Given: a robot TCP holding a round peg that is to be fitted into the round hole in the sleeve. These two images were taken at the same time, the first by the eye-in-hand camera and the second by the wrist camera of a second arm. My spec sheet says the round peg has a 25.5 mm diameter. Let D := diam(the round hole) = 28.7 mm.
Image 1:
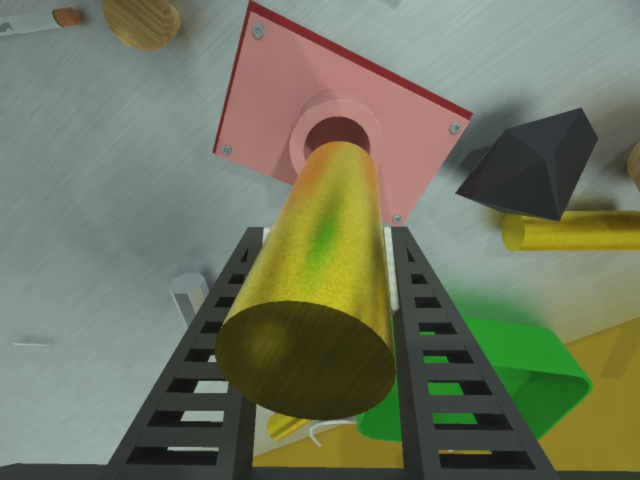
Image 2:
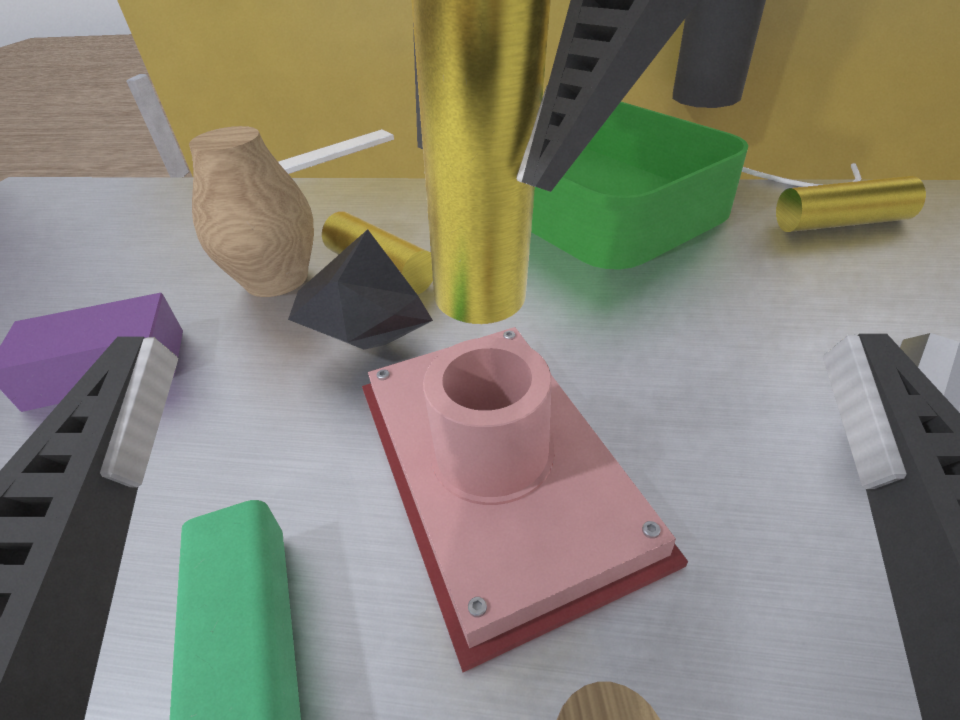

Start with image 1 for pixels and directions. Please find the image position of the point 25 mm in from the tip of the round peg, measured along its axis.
(332, 212)

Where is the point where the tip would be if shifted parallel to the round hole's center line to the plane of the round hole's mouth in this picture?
(336, 150)

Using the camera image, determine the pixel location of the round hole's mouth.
(336, 151)

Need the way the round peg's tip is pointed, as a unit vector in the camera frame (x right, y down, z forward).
[0.12, -0.52, 0.84]

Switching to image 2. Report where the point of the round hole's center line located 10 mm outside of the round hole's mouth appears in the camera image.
(485, 354)

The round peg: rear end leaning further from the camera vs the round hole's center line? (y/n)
No

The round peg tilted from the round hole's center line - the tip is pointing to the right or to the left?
Left

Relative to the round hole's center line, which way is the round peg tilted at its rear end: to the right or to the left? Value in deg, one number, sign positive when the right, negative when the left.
3

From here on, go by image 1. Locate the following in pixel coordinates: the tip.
(339, 179)

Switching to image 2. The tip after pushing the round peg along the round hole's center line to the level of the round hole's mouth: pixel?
(486, 378)

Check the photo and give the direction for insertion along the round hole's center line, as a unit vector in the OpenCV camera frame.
[0.05, 0.74, 0.66]

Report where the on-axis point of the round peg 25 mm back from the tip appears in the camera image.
(480, 213)

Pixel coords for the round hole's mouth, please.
(487, 377)

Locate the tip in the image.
(479, 292)

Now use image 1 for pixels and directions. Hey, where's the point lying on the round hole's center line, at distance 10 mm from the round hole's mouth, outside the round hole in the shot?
(337, 159)

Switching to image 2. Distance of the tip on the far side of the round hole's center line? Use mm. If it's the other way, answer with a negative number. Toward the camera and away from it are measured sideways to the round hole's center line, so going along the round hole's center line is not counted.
-0.5

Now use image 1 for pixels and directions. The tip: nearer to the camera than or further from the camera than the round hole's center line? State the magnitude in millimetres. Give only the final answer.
0.6 mm nearer

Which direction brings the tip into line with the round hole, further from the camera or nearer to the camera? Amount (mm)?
0.6 mm further
